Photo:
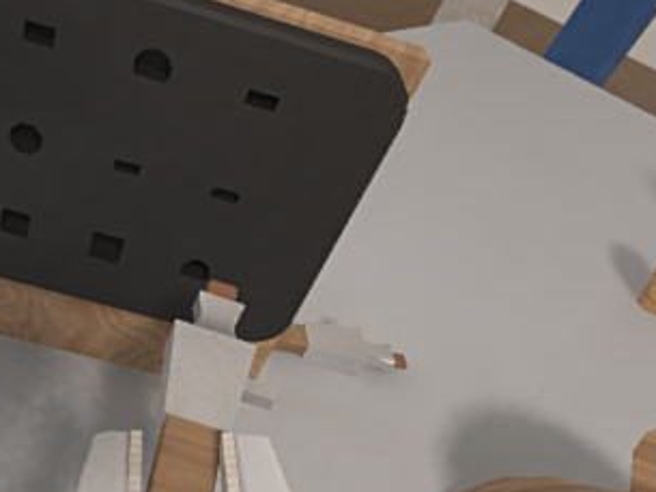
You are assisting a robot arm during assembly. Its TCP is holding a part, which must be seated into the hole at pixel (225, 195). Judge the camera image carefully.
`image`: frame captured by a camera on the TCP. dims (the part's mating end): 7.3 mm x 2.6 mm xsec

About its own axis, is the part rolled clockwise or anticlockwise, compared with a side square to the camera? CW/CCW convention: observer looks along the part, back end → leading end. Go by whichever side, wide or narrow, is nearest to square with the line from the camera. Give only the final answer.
clockwise
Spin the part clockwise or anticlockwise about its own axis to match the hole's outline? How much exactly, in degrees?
0 degrees
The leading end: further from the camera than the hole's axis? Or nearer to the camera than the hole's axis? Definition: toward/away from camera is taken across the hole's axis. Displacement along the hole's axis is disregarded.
further
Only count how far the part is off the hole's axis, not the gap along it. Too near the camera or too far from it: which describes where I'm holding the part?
Too far from it.
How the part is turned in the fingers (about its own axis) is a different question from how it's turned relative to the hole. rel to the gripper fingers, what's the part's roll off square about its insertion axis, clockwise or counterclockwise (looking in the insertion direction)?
clockwise
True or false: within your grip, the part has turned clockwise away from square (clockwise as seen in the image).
True
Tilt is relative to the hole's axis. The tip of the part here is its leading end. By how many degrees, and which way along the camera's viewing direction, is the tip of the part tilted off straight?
4° toward the camera
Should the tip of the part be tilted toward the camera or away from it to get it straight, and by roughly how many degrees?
Away from the camera, 4°
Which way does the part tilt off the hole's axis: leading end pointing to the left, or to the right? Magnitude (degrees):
right, 6 degrees
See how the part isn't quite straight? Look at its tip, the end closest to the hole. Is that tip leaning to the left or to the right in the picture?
Right
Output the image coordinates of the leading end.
(222, 287)
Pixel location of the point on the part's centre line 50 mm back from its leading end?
(185, 464)
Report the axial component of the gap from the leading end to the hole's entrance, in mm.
24 mm
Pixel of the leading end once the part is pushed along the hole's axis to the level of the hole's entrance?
(225, 229)
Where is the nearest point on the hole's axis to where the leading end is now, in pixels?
(222, 251)
